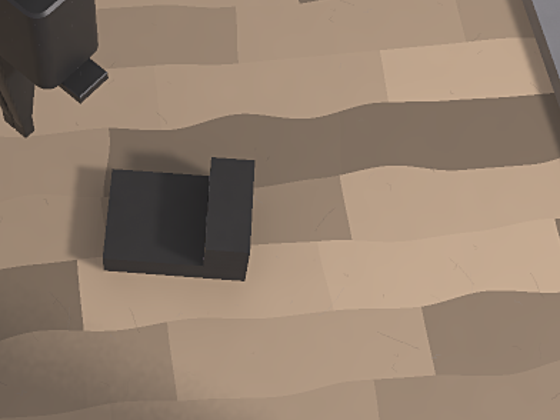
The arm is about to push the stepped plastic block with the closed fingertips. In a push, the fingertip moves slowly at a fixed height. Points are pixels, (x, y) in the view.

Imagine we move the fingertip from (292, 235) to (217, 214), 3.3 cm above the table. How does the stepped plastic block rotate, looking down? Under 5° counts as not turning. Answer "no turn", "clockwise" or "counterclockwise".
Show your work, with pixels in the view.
In the view, it goes mostly left.
The center of mass is at (192, 221). Projected to the push's height, it's at (193, 207).
The push's line passes through the center of mass.
Pushing left, through the center of mass, slides it with almost no turn.
Answer: no turn
